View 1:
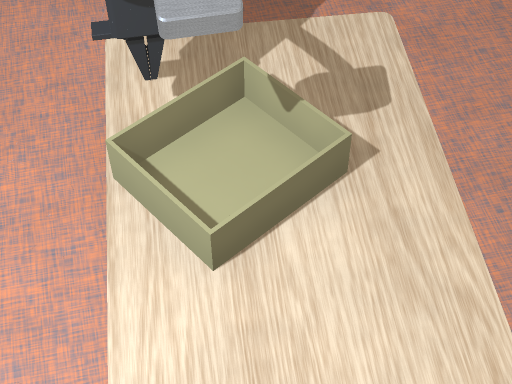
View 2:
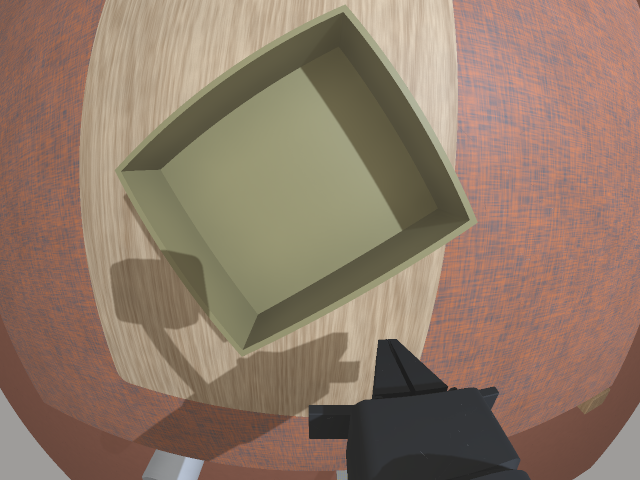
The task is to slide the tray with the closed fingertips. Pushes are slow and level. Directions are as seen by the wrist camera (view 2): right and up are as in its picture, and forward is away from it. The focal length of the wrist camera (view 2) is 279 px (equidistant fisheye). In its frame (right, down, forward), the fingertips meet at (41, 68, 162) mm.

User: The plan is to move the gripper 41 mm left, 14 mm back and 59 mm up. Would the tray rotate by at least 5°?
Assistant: No.

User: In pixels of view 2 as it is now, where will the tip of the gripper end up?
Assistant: (320, 255)
